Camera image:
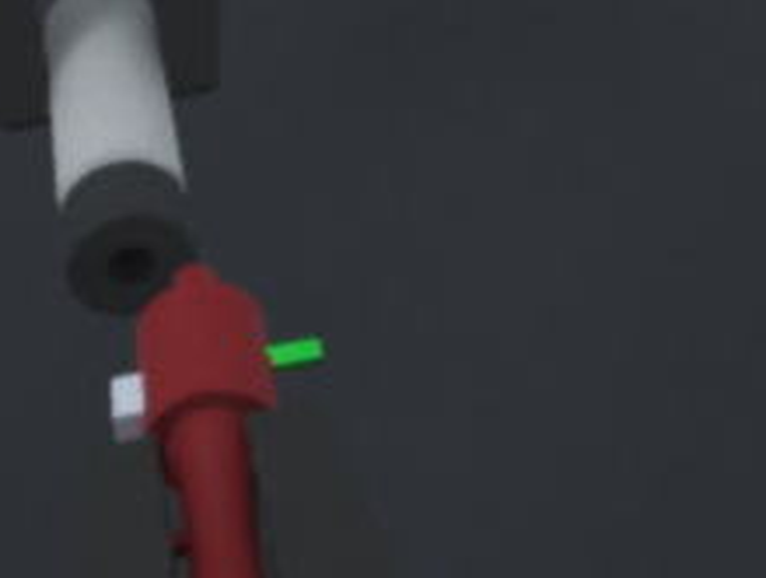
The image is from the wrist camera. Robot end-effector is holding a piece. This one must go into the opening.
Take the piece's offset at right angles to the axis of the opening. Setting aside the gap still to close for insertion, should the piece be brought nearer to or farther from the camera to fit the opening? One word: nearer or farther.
farther

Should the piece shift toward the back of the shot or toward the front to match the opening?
Toward the back

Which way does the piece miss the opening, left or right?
right

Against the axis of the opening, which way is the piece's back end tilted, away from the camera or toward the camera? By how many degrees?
0°

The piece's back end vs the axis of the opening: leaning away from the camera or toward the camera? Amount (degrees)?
0°

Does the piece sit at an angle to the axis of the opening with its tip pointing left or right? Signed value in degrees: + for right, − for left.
3

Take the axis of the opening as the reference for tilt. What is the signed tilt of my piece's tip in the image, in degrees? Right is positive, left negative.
3°

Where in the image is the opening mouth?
(131, 266)

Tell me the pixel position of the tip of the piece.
(194, 280)

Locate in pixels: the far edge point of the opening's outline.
(134, 285)

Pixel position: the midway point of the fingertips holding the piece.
(203, 446)

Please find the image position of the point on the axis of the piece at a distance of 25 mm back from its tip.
(222, 537)

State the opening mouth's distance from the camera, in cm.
16.2 cm

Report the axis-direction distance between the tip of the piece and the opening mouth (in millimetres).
4.1 mm

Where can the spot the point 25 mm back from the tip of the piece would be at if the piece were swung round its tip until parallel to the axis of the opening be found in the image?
(239, 534)

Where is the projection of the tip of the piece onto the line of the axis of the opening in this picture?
(135, 301)

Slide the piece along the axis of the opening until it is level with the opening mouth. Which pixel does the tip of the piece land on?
(188, 246)
